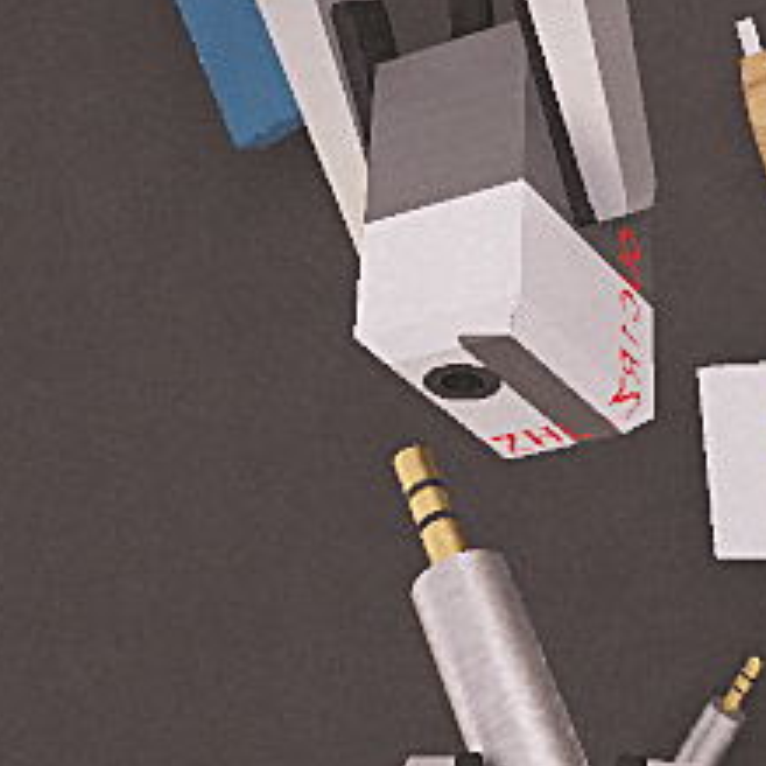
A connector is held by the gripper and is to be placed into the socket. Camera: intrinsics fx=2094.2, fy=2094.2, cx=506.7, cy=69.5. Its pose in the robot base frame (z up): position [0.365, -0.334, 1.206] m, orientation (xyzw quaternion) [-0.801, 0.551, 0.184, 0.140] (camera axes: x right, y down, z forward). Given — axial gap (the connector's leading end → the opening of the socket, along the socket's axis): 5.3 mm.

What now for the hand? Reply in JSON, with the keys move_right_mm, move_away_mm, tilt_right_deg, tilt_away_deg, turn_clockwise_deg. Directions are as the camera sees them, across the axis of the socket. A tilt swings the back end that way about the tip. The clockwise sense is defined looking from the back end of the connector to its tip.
{"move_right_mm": 4.5, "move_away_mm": -4.3, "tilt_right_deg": -21, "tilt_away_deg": 9, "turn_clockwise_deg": 0}
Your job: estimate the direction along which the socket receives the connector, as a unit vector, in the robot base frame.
[0.68, 0.51, -0.52]
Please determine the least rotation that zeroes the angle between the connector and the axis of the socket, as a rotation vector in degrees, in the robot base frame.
[-12, -3, -19]
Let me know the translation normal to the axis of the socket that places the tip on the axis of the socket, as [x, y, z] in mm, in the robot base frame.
[4.2, -4.6, 1.0]
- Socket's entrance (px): (462, 382)
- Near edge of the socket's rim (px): (463, 372)
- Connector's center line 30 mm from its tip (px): (521, 740)
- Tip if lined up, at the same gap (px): (460, 434)
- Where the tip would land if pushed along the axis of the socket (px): (413, 401)
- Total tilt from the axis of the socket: 23 deg
